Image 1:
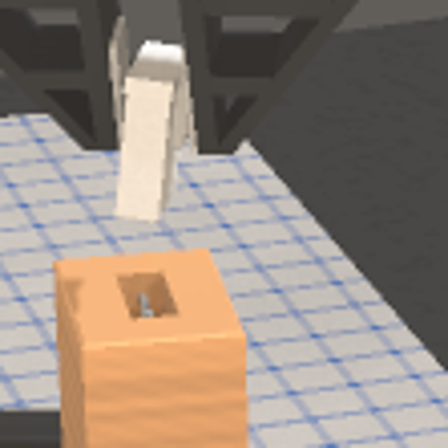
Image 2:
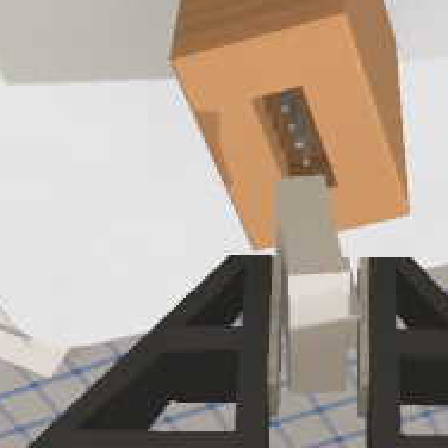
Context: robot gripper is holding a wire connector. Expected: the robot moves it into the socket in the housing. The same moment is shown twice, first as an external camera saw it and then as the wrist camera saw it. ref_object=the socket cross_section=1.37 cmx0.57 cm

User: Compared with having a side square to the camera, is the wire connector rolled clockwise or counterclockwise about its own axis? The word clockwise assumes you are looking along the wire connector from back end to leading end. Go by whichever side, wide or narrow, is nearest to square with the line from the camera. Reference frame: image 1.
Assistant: clockwise
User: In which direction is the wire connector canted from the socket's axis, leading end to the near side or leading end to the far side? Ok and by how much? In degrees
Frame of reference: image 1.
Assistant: 2 degrees to the near side
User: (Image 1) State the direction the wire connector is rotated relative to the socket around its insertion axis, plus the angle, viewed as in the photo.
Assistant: clockwise, 18°
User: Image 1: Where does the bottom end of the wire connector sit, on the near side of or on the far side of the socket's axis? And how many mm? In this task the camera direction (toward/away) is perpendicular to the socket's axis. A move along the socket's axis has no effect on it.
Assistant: 2.0 mm to the near side
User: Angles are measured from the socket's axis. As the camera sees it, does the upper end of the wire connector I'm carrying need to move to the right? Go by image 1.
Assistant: No
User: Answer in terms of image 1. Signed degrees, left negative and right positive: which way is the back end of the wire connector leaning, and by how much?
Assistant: +7°
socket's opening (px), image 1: (147, 294)
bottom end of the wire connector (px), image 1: (145, 203)
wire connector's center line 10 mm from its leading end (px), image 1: (153, 121)
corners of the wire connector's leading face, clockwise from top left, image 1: (133, 183), (175, 189), (157, 224), (114, 218)
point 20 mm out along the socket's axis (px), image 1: (140, 134)
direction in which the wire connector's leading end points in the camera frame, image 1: [-0.15, 0.91, 0.40]
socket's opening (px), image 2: (295, 143)
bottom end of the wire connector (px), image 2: (299, 227)
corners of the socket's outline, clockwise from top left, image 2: (250, 99), (301, 85), (338, 186), (289, 197)
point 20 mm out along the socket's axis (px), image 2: (291, 261)
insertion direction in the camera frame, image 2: [0.00, -0.67, 0.75]
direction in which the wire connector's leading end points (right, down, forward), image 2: [-0.12, -0.62, 0.77]
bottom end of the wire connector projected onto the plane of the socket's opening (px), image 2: (301, 158)
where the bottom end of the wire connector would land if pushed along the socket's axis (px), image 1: (149, 301)
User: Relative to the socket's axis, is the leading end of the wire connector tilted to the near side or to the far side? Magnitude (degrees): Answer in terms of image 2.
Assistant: 3 degrees to the far side
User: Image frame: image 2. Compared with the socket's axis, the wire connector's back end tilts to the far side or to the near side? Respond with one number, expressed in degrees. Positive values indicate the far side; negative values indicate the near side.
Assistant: -3
